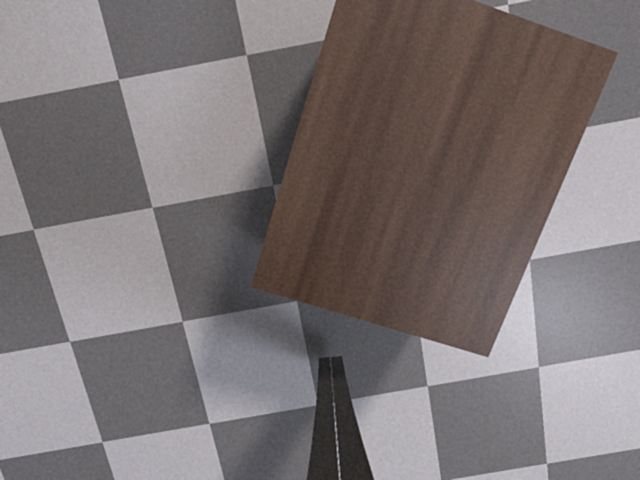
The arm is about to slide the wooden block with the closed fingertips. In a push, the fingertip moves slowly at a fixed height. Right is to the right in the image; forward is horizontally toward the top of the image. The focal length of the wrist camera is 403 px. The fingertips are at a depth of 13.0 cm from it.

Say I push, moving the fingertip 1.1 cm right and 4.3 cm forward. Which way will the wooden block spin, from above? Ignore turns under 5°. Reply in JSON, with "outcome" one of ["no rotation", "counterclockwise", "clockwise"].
{"outcome": "no rotation"}
